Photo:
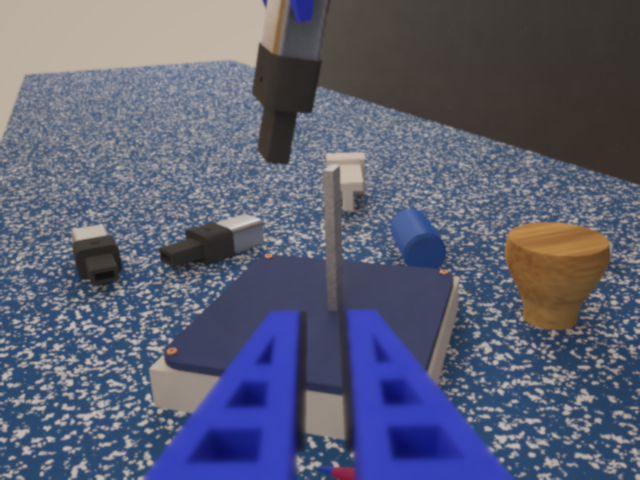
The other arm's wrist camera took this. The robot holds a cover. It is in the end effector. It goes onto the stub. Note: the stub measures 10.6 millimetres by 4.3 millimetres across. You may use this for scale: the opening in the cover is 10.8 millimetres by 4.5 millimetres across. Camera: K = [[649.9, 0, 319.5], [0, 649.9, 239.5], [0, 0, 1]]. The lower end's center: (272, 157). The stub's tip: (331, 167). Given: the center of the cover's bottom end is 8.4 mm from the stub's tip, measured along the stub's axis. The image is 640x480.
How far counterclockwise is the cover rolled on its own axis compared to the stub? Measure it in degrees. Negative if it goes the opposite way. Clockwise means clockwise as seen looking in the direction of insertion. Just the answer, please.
38

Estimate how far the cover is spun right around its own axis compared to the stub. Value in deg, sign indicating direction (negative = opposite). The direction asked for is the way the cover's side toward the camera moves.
38

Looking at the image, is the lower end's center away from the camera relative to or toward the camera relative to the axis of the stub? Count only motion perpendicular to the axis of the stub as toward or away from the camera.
Toward

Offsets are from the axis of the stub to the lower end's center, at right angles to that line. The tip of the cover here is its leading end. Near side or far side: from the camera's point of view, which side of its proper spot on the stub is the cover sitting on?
Near side

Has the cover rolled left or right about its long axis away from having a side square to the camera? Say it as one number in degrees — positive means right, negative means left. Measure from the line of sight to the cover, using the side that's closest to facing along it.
19

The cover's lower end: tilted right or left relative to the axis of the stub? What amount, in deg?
13° left

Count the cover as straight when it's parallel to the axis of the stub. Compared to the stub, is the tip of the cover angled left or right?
Left.

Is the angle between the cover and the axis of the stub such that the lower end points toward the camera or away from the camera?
Away
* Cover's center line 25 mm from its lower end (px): (282, 94)
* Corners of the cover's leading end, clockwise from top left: (256, 149), (278, 151), (288, 165), (266, 163)
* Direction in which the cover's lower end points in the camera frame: [-0.19, 0.89, 0.42]
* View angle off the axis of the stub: 76°
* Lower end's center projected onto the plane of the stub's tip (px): (273, 177)
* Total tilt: 14°
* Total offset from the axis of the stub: 27 mm
